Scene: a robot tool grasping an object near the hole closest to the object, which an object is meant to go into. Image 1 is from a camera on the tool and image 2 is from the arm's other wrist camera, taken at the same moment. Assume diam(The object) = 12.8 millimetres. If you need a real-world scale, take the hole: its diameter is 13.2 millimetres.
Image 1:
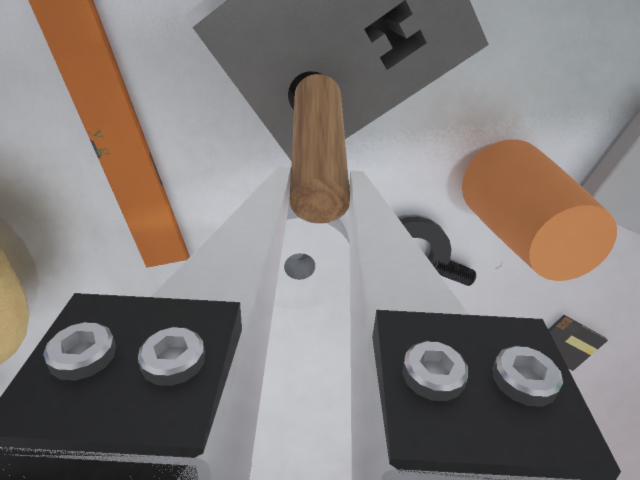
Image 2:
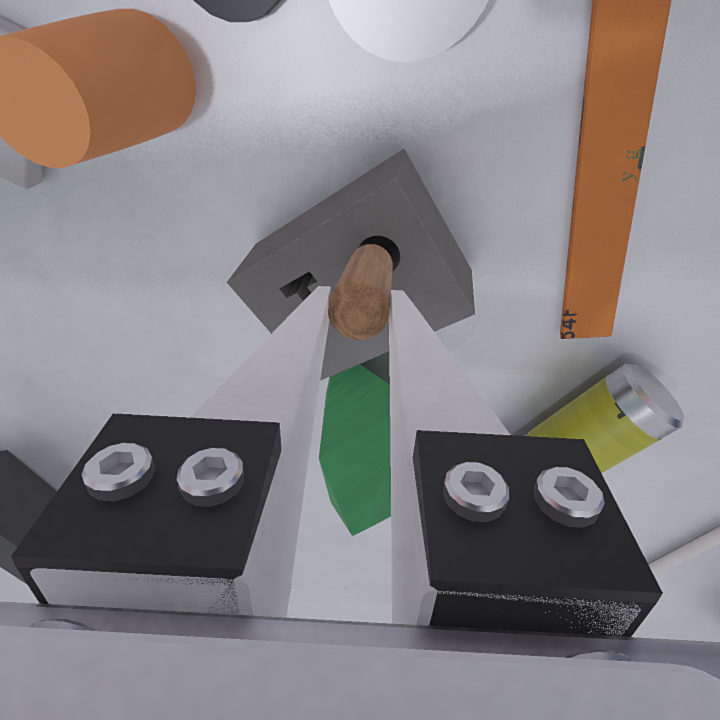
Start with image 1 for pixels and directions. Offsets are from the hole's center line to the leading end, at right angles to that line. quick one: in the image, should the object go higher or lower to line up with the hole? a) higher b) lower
b
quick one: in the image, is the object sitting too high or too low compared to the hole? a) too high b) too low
a
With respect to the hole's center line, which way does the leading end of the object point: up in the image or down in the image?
Up
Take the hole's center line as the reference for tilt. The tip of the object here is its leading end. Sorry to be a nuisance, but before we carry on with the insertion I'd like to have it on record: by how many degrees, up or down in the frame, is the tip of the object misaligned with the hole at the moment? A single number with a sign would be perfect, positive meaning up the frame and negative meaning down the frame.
+15.5°
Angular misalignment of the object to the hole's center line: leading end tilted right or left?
Right
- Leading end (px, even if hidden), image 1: [317, 93]
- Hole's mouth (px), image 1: [310, 95]
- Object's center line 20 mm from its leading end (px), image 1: [318, 133]
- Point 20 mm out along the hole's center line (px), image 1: [316, 113]
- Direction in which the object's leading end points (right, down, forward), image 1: [-0.01, -0.72, 0.70]
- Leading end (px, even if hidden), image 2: [371, 265]
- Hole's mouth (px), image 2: [378, 256]
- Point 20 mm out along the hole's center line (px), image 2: [369, 289]
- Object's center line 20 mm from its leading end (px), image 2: [366, 281]
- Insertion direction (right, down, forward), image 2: [0.15, -0.62, 0.77]
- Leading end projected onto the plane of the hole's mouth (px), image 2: [372, 259]
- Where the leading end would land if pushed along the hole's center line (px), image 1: [316, 90]
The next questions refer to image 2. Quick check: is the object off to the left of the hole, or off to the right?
It's off to the left.
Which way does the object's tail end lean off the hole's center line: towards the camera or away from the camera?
Towards
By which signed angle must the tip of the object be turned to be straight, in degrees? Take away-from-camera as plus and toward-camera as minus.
-15.9°
